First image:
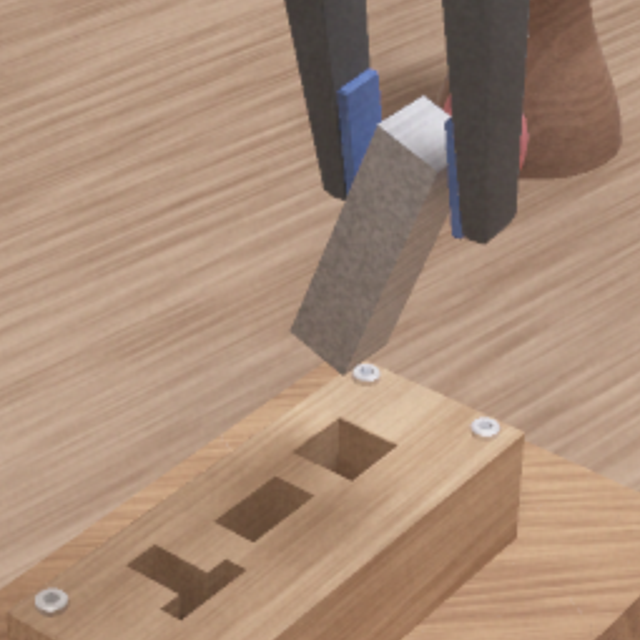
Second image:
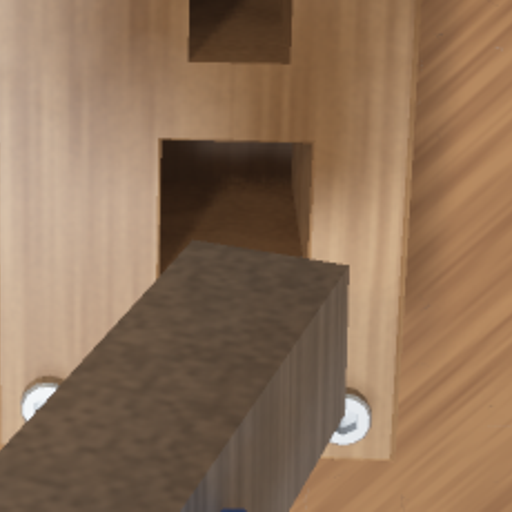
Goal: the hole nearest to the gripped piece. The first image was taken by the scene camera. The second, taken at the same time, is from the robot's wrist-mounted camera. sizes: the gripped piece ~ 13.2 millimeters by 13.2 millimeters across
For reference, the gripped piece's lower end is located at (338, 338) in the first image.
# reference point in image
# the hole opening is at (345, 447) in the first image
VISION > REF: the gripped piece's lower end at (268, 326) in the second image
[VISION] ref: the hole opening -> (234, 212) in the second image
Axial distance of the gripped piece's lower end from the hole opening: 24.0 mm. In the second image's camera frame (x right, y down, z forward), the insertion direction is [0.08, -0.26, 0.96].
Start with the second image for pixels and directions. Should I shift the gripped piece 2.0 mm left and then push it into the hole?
No. Tilt the gripped piece's tail end 20.5 deg right, pivoting on its tip. Then make that move, and slide it straight in.
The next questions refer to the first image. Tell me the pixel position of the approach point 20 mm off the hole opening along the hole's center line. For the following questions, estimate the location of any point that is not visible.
(347, 360)
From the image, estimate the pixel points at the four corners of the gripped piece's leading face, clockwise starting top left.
(289, 331), (333, 300), (386, 344), (343, 376)
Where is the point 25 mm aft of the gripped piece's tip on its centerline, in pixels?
(380, 244)
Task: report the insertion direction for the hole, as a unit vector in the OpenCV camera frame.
[-0.04, 0.84, 0.54]
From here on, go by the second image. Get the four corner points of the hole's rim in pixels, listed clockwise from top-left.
(161, 140), (313, 144), (307, 283), (158, 278)
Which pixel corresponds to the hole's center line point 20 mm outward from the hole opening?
(241, 305)
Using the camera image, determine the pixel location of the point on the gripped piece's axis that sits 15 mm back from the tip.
(206, 411)
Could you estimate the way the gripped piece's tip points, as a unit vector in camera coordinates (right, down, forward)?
[0.43, -0.25, 0.87]
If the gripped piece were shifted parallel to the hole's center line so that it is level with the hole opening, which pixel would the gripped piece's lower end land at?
(256, 211)
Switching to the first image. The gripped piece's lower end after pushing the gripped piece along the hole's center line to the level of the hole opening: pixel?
(336, 444)
